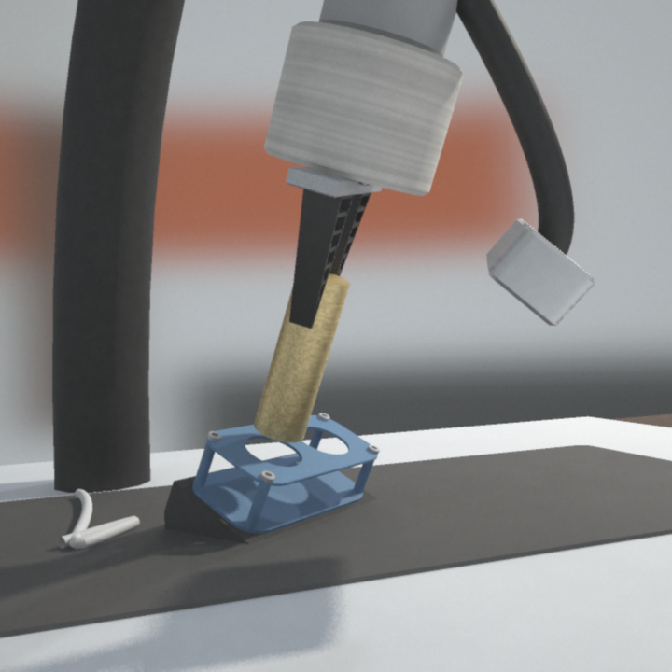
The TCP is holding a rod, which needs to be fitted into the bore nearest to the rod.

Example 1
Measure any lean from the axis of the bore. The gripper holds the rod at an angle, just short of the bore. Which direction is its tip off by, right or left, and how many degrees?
Right, 3 degrees

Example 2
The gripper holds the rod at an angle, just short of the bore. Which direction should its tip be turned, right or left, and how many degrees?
Left, 3 degrees

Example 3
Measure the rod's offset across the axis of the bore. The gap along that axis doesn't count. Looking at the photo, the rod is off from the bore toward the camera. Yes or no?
No
